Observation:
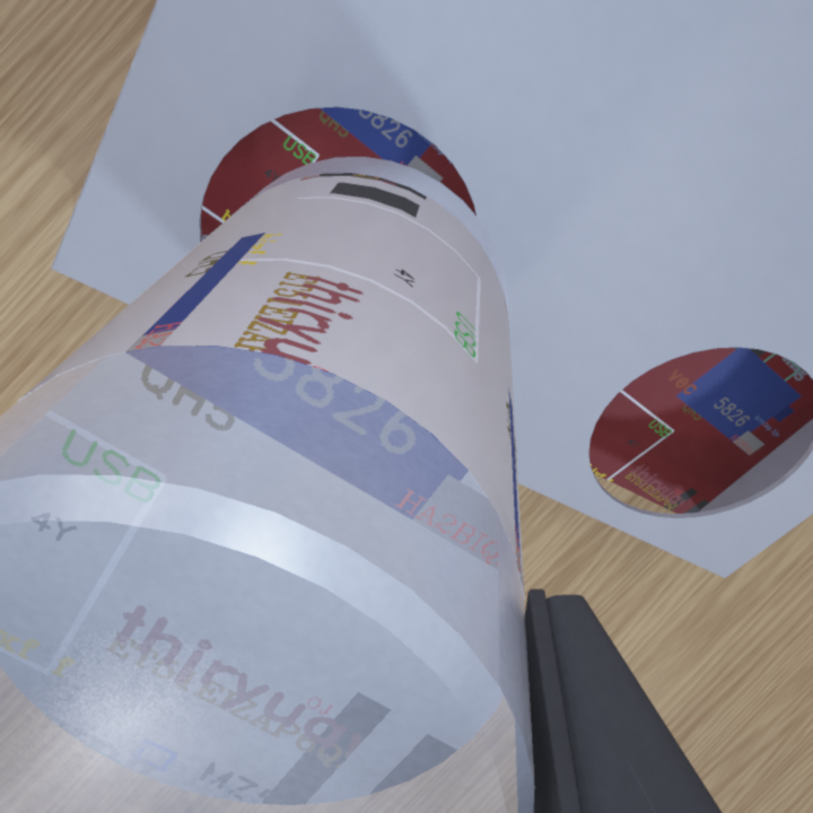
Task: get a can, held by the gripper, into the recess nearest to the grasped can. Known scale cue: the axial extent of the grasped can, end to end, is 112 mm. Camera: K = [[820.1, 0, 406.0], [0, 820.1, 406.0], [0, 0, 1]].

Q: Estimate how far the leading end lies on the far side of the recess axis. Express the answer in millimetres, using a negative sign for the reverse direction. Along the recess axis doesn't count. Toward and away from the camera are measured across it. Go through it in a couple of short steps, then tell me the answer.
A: Leading end at (362, 303), recess at (340, 246)
Gap along the axis ≈ 17.9 mm
Pushed straight in, it lands at (364, 257)
Its miss has a component of 9.2 px away from the camera
Scale that way ≈ 4.2 px/mm
Offset = 9.2 / 4.2 = 2.2 mm
Answer: +2.2
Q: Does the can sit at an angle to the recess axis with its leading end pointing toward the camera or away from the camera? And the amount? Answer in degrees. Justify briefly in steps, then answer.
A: If it were straight, the can would be seen about 33° from end-on
It's seen about 21° from end-on
Its rear end leans 33 - 21 = 12° toward the camera, so its leading end points away from the camera
Answer: 12 degrees away
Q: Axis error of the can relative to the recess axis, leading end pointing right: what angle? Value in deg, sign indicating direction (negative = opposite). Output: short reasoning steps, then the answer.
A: Leading end at (362, 303)
50 mm back along its center line: (312, 422)
If it were straight, that would be at (351, 486)
The difference has a component of 43.8 px left
At about 6.92 px/mm, that's 43.8 / 6.92 = 6.3 mm
Its rear end leans asin(6.3 / 50) = 7° that way, so its leading end points right
Answer: +7
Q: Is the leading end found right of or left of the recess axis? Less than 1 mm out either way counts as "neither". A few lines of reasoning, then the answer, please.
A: Leading end at (362, 303), recess at (340, 246)
Gap along the axis ≈ 17.9 mm
Pushed straight in, it lands at (364, 257)
Its miss has a component of 25.3 px right
Scale that way ≈ 4.75 px/mm
Offset = 25.3 / 4.75 = 5.3 mm
Answer: Right
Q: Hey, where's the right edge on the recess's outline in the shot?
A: (476, 258)
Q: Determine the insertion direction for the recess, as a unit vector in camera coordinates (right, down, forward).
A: [-0.01, -0.64, 0.77]
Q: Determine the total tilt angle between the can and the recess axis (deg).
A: 14
